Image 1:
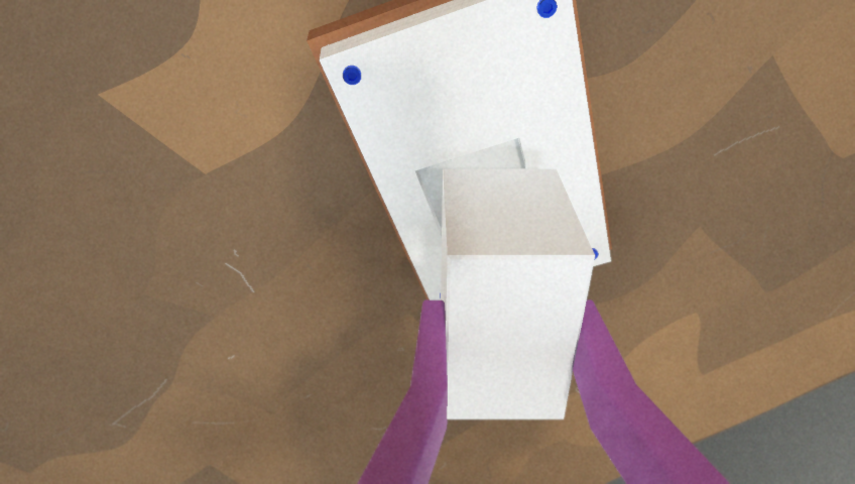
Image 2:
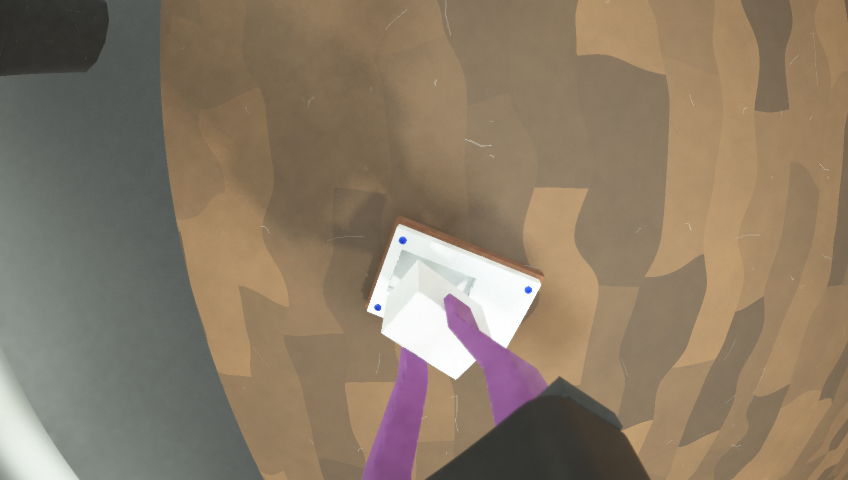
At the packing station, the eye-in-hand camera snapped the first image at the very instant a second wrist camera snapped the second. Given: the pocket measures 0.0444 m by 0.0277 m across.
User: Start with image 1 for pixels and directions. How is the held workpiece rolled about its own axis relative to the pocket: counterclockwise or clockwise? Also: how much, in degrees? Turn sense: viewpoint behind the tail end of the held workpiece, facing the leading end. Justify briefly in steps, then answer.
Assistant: Across its leading end, its midline runs from (443, 245) to (543, 245)
Matched to the pocket, that would run from (445, 258) to (542, 232)
So it's rolled about 18° clockwise
Answer: 18° clockwise

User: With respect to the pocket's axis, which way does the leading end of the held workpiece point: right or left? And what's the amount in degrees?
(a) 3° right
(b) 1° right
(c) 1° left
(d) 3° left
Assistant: a

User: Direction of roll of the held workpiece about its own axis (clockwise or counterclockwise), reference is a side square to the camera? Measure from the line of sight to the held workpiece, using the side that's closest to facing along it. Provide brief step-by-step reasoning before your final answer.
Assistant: Across its leading end, its midline runs from (443, 245) to (543, 245)
Square to the camera, that would run from (444, 254) to (543, 236)
So it's rolled about 12° clockwise
Answer: clockwise

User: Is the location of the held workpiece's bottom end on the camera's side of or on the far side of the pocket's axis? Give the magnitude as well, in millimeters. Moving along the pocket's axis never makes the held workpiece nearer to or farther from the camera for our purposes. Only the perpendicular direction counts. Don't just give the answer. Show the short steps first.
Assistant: Image 1: leading end at (493, 245), pocket at (487, 219)
Image 2: leading end at (435, 300), pocket at (430, 285)
Let g be the gap along the axis, d the offset away from image 1's camera, and s the offset to the right in image 1
s ≈ -0.3 mm
In image 1 it looks 6.6 mm out along the axis: 0.62 g + 0.78 d = 6.6
In image 2 it looks 4.3 mm across the axis (right is positive): -0.99 d - 0.17 s = 4.3
Solving: g = 16.0 mm, d = -4.3 mm
Answer: 4.3 mm to the camera's side

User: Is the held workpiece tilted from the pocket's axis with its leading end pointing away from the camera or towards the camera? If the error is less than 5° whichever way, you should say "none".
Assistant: away

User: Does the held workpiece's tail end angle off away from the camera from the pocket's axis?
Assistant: no
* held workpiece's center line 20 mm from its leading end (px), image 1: (502, 294)
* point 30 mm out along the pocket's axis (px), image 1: (508, 296)
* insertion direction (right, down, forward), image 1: [-0.08, -0.63, 0.77]
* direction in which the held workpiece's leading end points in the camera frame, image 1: [0.00, -0.54, 0.84]
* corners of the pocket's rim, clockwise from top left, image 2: (401, 249), (477, 278), (457, 319), (386, 291)
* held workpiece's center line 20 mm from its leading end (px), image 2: (436, 320)
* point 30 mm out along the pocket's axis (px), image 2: (423, 310)
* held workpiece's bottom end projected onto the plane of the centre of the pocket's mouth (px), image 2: (437, 288)
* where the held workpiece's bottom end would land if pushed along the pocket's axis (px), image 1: (483, 208)

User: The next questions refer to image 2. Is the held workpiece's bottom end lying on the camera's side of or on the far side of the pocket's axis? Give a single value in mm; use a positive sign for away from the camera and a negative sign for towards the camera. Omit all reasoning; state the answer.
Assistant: +0.6
